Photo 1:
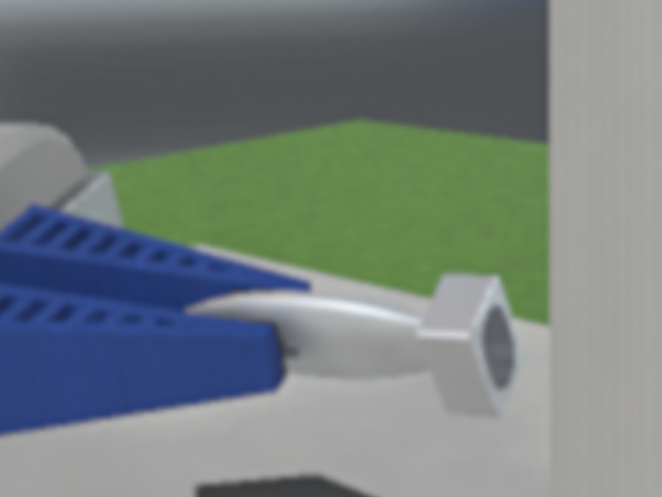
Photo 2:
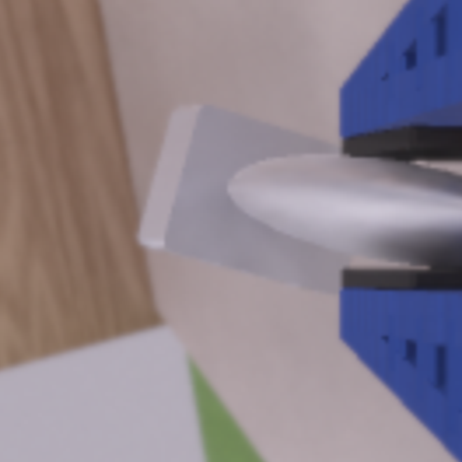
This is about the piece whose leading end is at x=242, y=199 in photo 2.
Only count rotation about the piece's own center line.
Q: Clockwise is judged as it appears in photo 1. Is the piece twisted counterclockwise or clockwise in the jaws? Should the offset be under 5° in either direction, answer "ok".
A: counterclockwise

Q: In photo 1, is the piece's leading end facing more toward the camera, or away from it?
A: toward

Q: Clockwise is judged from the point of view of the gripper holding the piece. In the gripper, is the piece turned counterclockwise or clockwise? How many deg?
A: 15° clockwise
